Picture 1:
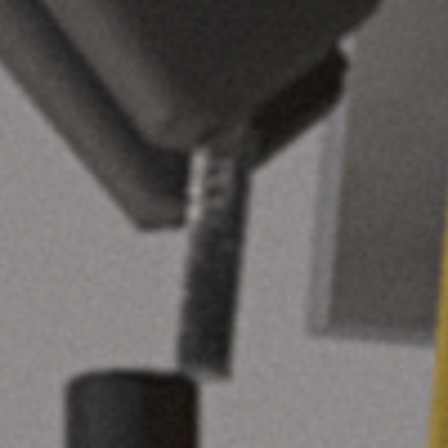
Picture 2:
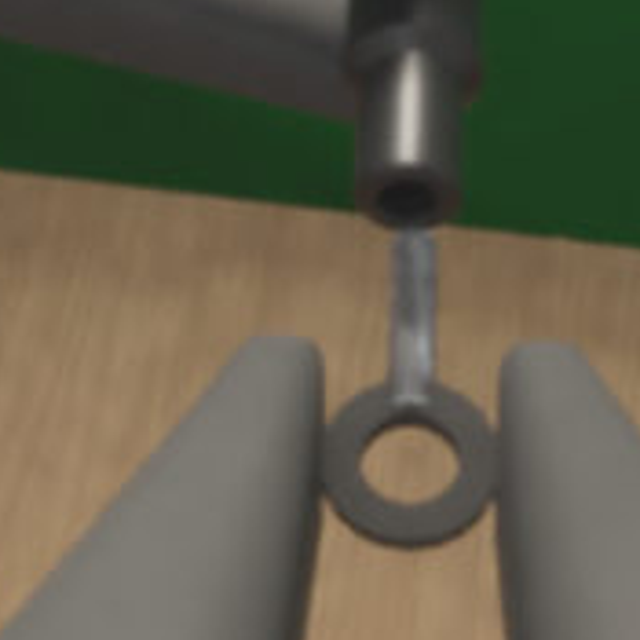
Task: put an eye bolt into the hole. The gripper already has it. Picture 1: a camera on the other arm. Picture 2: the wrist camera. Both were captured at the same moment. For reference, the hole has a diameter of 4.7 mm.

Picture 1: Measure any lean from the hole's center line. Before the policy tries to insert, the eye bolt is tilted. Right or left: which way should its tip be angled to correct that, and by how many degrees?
Right, 6 degrees
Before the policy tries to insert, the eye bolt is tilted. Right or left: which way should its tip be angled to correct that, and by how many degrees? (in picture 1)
Right, 6 degrees
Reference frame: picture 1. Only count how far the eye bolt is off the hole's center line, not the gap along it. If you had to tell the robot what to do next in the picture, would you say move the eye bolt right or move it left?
I'd say move it left.
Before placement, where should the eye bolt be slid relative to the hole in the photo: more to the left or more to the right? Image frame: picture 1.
It should be slid more to the left.
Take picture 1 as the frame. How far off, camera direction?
1 mm too far from the camera.
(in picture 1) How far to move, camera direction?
1 mm toward the camera.
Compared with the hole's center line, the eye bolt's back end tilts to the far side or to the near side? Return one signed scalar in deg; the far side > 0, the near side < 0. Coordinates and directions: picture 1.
+1
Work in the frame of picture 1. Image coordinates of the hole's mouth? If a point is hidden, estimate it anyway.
(132, 379)
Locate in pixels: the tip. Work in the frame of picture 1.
(202, 376)
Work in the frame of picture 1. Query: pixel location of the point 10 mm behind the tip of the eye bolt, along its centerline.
(219, 219)
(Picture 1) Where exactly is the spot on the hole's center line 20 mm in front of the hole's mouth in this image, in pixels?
(132, 61)
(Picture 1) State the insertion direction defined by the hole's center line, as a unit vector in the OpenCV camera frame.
[0.00, 1.00, -0.01]
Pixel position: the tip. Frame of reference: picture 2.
(414, 241)
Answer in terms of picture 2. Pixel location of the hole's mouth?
(407, 201)
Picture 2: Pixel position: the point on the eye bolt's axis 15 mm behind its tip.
(410, 406)
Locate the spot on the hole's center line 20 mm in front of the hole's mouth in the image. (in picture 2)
(398, 413)
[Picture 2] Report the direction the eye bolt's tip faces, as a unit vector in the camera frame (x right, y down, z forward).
[0.02, -0.90, 0.43]
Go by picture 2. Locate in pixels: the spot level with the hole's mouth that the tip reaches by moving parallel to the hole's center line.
(415, 237)
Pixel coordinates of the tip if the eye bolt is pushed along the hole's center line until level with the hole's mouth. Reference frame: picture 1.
(202, 382)
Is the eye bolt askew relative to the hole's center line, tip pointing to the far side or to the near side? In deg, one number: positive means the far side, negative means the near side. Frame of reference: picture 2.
-6
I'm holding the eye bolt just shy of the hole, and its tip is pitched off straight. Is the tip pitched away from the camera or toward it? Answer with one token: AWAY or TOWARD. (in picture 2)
TOWARD
